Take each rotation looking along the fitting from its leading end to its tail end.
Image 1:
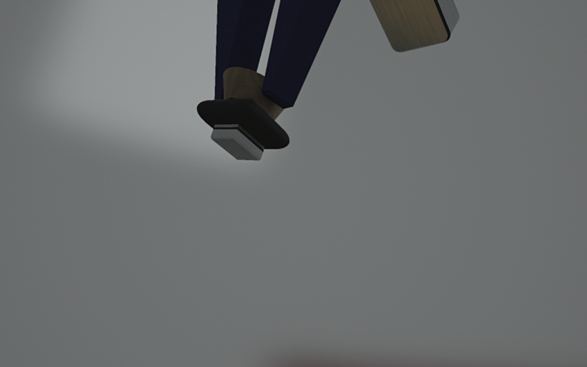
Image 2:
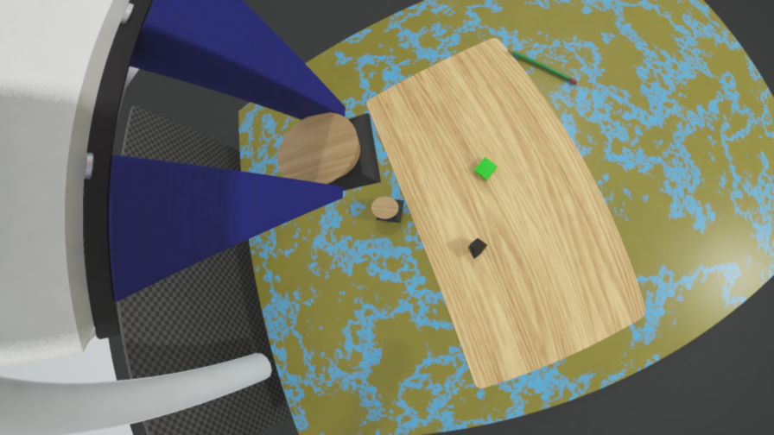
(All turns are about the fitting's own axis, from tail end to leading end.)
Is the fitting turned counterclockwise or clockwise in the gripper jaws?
clockwise

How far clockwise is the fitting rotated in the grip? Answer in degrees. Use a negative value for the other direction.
10
